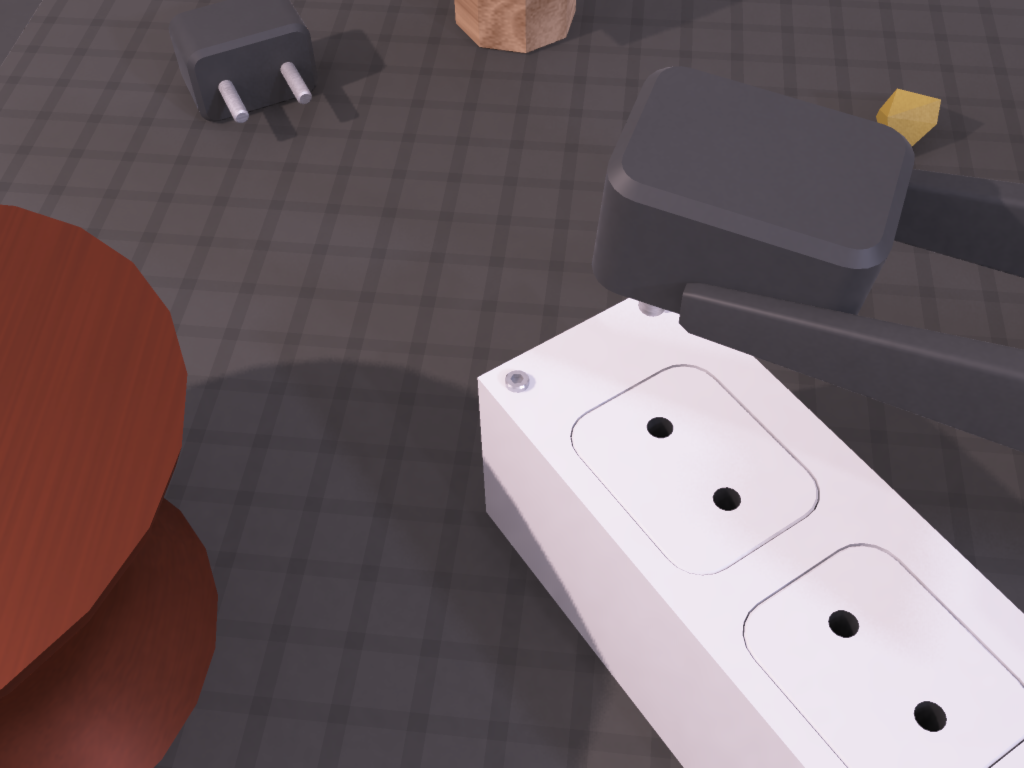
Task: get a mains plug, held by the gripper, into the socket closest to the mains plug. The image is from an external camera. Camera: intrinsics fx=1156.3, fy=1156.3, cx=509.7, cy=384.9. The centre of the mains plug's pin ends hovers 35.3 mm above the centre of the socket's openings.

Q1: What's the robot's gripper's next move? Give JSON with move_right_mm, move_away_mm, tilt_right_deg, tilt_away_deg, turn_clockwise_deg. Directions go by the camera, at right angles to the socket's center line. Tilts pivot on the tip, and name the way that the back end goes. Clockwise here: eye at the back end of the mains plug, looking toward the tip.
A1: {"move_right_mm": 1.4, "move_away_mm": -1.5, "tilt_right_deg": -5, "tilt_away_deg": 6, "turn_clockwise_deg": 36}
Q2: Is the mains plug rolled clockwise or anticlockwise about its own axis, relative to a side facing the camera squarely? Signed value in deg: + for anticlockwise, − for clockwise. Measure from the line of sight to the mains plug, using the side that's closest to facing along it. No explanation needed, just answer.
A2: -1
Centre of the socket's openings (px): (692, 462)
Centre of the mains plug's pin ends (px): (708, 325)
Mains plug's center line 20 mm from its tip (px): (734, 248)
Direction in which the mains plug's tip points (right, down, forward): [-0.04, 0.51, 0.86]
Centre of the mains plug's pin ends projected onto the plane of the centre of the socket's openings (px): (686, 454)
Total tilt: 8°
